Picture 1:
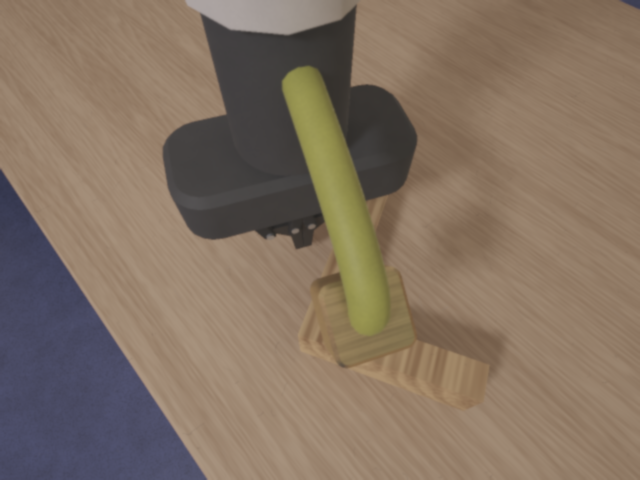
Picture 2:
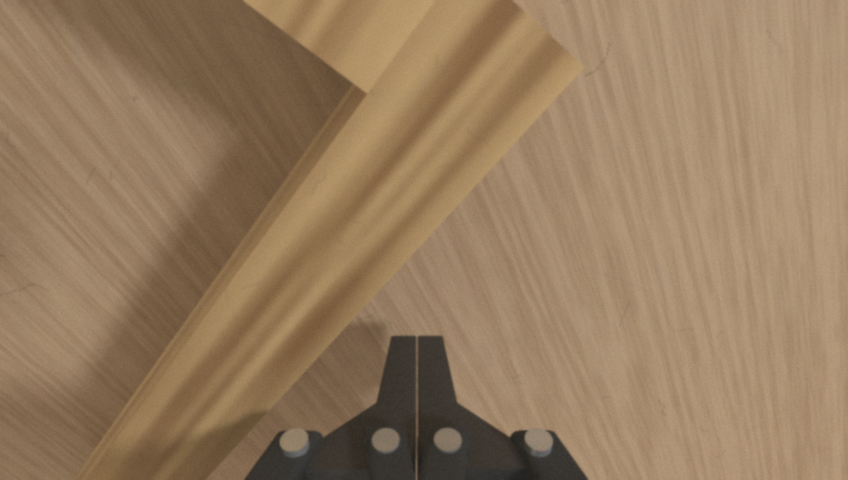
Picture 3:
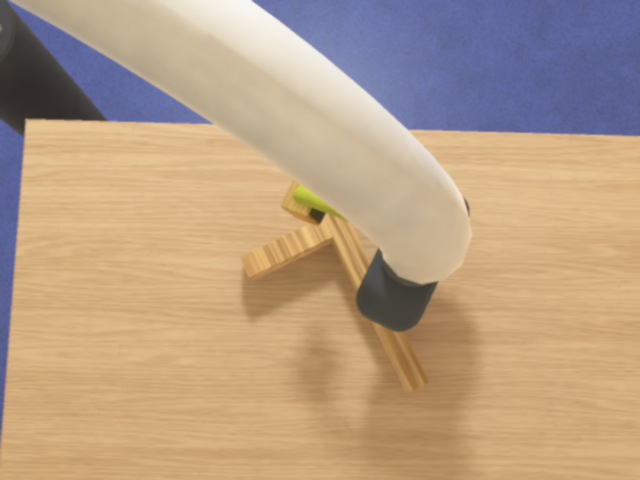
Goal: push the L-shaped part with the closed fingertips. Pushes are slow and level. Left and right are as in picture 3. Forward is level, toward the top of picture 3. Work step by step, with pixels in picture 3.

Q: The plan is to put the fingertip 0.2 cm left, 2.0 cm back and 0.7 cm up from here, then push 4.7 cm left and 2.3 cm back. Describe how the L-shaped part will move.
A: Center of mass: (346, 283)
Path: (403, 288) to (349, 314)
Looking along the push, its line passes 2.6 cm left of the center of mass.
Pushing on the left turns it clockwise.
Answer: It slides, and turns clockwise by about 25° (seen from above).
